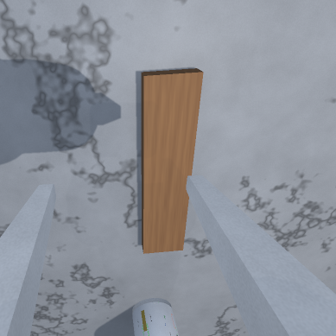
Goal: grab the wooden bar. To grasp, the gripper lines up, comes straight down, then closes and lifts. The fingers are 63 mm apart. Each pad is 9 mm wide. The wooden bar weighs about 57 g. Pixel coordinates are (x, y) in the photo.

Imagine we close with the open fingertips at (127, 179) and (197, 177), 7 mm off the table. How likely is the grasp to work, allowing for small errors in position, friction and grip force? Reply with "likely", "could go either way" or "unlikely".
likely
